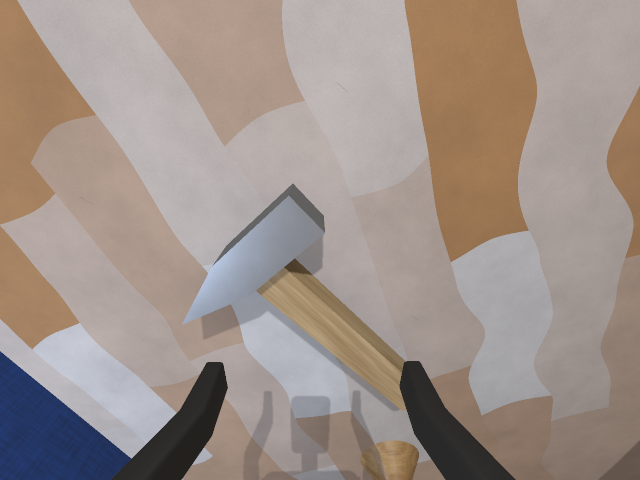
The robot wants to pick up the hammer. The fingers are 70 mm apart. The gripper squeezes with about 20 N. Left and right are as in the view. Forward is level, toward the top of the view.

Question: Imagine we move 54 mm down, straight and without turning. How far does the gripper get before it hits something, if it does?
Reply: All the way

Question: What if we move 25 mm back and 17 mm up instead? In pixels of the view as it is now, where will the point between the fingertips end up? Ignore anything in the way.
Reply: (313, 462)

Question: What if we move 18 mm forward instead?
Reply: (312, 342)

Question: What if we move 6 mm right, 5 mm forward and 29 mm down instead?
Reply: (325, 316)

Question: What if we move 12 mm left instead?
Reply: (283, 376)

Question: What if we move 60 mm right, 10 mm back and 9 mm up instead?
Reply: (469, 411)

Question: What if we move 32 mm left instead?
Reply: (232, 376)

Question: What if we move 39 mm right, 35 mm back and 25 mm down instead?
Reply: (386, 379)

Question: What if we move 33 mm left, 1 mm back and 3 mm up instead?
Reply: (228, 383)
